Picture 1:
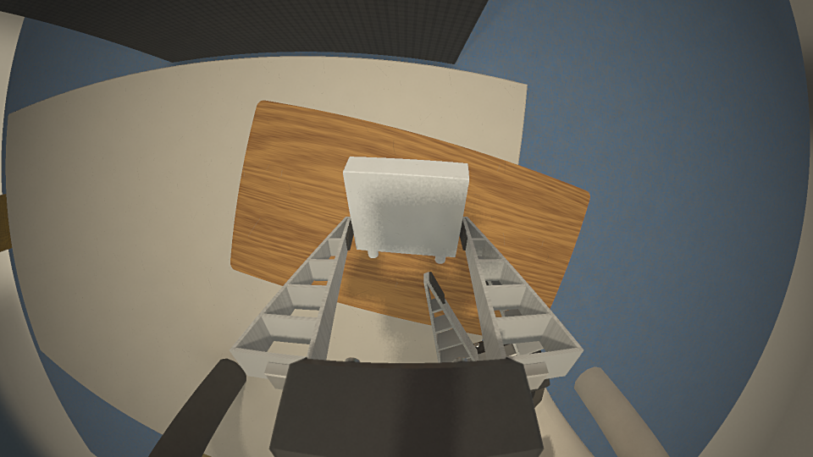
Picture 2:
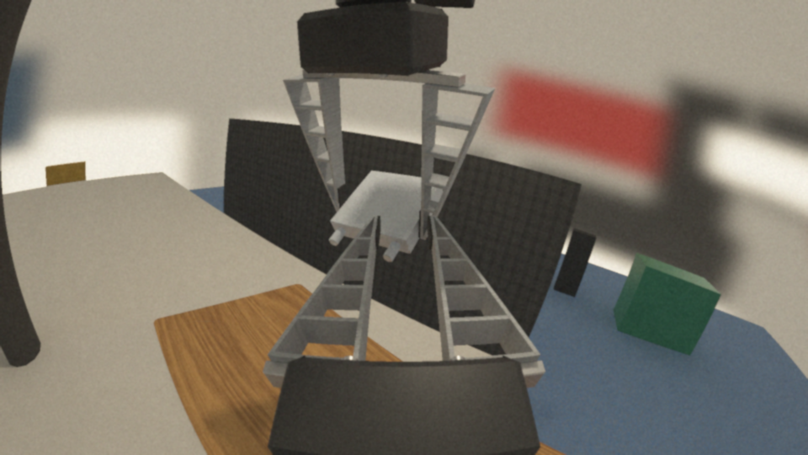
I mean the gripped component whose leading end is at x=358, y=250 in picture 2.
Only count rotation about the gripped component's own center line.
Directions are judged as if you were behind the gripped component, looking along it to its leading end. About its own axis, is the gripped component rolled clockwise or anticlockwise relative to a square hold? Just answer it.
clockwise
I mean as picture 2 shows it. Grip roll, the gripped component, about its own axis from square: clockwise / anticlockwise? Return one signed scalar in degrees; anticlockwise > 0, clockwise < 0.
6
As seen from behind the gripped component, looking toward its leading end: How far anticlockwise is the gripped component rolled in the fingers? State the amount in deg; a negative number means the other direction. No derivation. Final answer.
-6
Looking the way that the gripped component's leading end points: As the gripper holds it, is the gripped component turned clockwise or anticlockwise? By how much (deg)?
clockwise, 6°
